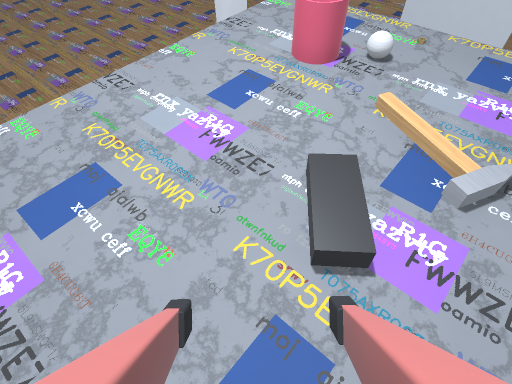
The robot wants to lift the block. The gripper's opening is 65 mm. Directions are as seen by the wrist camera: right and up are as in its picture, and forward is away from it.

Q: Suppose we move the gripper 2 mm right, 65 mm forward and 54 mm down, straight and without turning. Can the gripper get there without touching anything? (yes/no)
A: yes

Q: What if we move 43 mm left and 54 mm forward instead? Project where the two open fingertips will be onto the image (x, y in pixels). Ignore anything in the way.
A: [142, 282] and [242, 280]

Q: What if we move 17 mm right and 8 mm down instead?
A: [228, 332] and [365, 330]

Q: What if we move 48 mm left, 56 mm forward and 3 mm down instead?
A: [136, 285] and [235, 283]
